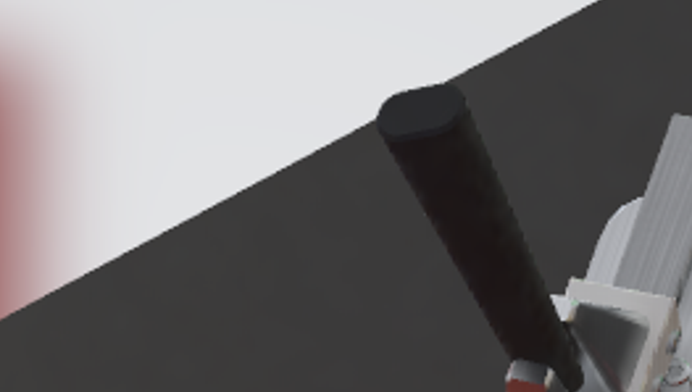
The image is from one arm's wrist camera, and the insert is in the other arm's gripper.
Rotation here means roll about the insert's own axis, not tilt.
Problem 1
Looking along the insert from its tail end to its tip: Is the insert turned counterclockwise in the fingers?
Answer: No
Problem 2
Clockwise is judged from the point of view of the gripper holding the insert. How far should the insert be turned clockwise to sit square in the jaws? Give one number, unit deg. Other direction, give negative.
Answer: -21
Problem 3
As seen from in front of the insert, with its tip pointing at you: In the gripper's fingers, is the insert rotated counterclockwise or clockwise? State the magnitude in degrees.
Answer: 21° counterclockwise
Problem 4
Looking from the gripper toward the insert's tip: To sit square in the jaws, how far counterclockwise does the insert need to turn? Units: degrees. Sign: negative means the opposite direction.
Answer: 21
